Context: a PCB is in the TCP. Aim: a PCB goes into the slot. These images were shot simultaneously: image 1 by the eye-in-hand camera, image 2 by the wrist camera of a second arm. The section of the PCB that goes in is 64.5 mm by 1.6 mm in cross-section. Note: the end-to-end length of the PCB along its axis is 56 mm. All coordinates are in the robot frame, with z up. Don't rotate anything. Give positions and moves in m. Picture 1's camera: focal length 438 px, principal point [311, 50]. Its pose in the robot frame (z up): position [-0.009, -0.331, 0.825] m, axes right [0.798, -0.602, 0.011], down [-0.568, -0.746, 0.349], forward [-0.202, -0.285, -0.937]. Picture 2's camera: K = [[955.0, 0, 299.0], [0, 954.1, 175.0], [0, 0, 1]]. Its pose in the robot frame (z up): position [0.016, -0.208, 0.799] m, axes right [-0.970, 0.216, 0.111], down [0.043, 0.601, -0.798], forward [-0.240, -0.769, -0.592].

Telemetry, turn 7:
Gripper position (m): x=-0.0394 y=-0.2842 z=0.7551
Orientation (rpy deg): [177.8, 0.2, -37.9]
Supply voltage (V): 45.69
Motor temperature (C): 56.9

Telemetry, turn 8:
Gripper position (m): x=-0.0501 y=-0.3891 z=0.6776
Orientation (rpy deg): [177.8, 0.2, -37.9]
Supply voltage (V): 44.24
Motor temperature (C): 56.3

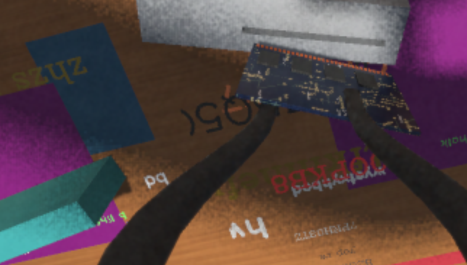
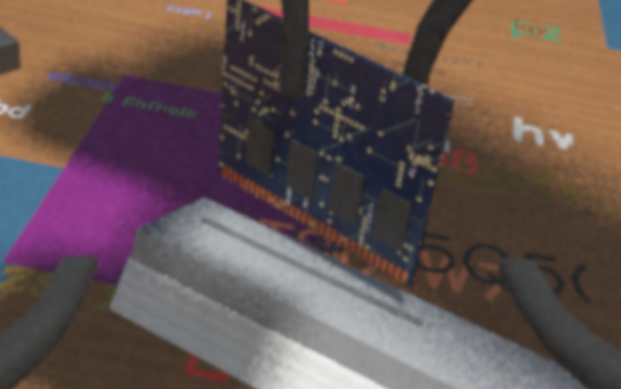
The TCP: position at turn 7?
x=-0.0394 y=-0.2842 z=0.7551

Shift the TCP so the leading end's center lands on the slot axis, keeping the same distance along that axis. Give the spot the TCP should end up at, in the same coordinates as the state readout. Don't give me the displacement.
x=-0.0496 y=-0.3812 z=0.6794

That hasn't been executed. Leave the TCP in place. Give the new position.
x=-0.0501 y=-0.3891 z=0.6776
